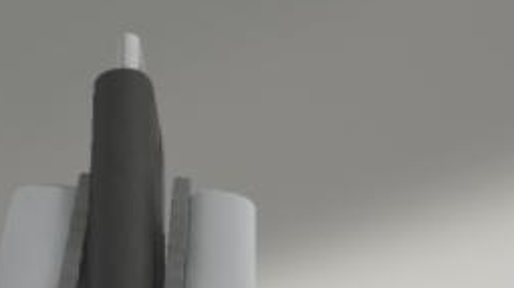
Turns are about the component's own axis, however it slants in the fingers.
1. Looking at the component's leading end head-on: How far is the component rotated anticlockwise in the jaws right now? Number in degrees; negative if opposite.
-4
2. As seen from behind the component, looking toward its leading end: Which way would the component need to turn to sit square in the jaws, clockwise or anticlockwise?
Clockwise
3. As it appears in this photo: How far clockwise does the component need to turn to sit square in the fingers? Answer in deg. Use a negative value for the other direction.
4
